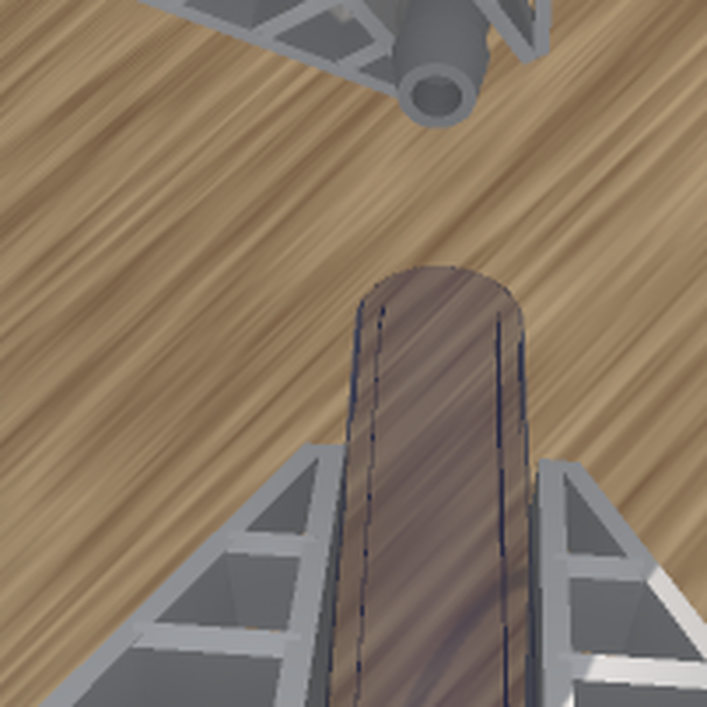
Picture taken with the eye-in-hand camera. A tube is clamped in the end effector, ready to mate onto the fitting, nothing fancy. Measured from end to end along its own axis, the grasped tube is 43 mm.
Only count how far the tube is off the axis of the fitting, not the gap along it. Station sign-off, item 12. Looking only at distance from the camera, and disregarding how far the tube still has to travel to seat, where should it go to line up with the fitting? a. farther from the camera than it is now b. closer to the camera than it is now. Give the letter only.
b
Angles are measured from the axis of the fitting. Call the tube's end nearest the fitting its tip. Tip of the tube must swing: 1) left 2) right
2
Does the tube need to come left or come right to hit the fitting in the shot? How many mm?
Left, 1.9 mm
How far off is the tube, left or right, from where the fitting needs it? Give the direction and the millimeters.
1.9 mm right
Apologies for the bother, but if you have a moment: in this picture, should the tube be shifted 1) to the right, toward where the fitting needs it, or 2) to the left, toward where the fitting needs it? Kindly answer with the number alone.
2
